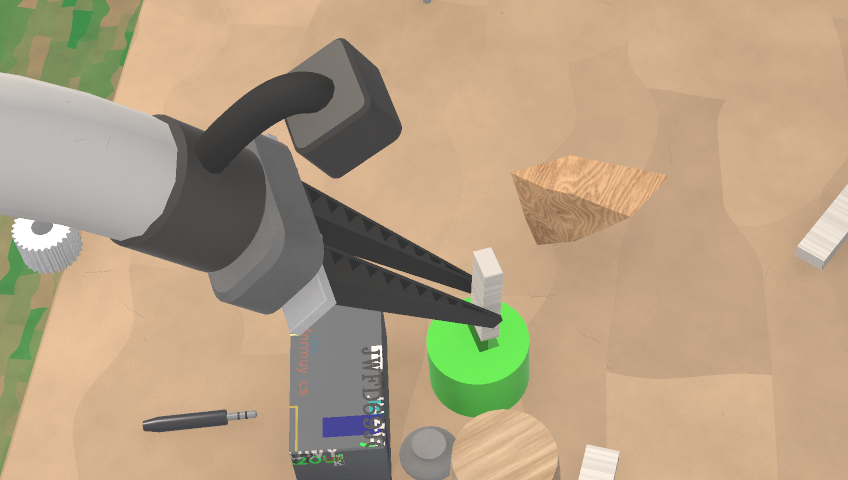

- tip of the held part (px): [484, 326]
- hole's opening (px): [483, 335]
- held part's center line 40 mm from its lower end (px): [487, 273]
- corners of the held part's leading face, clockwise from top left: [470, 316], [487, 311], [498, 337], [481, 341]
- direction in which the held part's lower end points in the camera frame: [0.00, 0.62, 0.78]
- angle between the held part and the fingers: 44.7 deg
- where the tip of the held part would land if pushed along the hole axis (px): [484, 332]
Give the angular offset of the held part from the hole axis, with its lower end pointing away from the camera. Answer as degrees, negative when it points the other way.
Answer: -2.7
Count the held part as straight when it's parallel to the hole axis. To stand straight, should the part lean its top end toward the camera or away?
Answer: toward
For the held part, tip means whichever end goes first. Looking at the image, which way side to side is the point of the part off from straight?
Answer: Left
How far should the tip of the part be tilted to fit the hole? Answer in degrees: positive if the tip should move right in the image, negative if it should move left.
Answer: +3.4°
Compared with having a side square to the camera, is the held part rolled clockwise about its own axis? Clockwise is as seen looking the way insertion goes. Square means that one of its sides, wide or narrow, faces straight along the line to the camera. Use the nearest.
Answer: no
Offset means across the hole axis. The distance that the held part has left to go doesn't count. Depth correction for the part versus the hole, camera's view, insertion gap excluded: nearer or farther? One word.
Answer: nearer
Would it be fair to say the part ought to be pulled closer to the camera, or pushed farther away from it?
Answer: pulled
